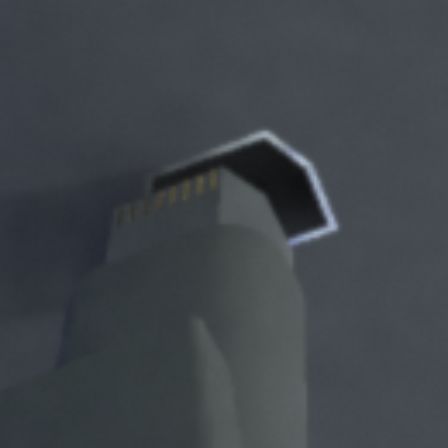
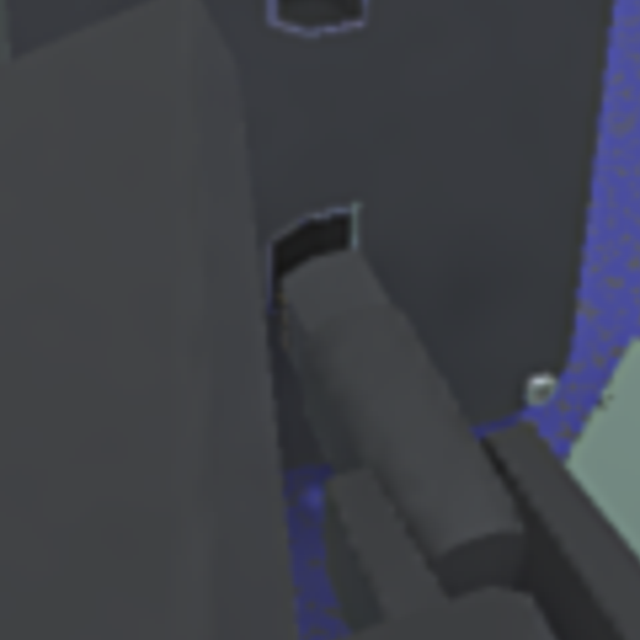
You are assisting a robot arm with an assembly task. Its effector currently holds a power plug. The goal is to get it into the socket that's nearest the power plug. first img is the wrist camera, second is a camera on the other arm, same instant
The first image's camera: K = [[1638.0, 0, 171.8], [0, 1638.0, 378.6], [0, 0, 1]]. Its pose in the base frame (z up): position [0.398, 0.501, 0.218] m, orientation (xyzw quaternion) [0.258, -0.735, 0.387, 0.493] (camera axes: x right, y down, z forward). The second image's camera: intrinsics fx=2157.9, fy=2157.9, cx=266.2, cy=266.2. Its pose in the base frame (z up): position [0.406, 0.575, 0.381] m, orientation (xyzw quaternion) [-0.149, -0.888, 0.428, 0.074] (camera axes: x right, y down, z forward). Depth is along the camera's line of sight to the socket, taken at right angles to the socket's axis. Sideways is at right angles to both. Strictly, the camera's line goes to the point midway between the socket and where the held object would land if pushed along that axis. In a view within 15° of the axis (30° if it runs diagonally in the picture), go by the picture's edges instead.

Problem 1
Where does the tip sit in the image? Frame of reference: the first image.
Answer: (192, 232)

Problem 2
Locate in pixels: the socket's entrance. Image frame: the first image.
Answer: (229, 206)

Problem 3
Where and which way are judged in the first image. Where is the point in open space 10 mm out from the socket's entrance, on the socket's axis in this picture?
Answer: (232, 256)

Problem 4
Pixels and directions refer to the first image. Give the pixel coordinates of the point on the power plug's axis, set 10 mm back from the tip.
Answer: (187, 286)

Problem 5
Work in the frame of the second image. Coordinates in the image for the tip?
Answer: (318, 300)

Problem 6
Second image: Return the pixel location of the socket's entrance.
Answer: (312, 267)

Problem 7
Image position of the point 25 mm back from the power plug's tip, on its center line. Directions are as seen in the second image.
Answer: (385, 422)

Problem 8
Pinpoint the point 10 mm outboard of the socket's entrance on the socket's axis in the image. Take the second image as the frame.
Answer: (337, 310)

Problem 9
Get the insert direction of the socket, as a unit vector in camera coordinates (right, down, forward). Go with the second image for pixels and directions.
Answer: [-0.33, -0.59, 0.74]

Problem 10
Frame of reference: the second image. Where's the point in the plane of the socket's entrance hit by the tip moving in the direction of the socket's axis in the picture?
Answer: (313, 290)

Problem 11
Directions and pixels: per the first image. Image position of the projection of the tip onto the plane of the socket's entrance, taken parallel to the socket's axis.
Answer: (192, 221)

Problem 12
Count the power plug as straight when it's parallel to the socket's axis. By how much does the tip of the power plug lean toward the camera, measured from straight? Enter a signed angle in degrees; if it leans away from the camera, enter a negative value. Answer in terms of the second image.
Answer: 4°

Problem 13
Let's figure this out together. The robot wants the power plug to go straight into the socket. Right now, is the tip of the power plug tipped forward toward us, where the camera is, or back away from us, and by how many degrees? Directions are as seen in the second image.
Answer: Forward toward us, 4 degrees.

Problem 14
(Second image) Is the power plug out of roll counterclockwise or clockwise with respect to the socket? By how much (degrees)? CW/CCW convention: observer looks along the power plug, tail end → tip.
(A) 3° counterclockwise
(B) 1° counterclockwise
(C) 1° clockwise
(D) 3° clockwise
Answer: A

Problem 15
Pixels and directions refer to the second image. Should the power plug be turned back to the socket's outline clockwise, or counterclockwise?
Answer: clockwise

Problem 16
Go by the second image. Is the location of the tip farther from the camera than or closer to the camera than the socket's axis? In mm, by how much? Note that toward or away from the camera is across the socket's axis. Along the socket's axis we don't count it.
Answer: 3.9 mm farther

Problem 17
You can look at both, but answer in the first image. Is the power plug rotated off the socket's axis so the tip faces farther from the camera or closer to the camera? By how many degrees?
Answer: 2° closer

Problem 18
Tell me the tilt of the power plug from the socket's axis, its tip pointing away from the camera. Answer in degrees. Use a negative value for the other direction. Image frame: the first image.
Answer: -2
